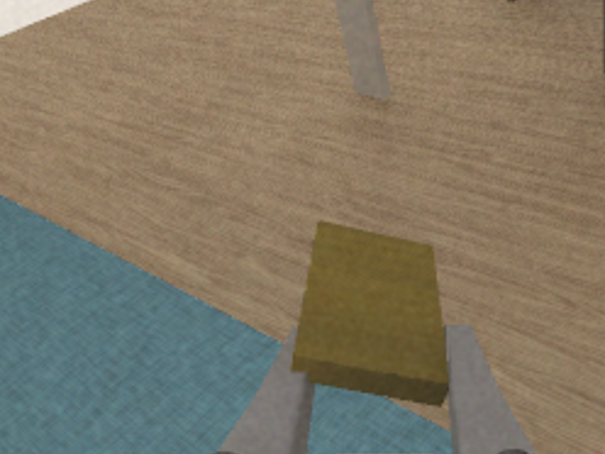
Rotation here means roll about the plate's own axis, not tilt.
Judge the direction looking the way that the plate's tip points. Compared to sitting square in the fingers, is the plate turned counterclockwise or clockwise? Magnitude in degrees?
clockwise, 15 deg
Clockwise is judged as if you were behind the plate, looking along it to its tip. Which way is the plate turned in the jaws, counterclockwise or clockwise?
clockwise
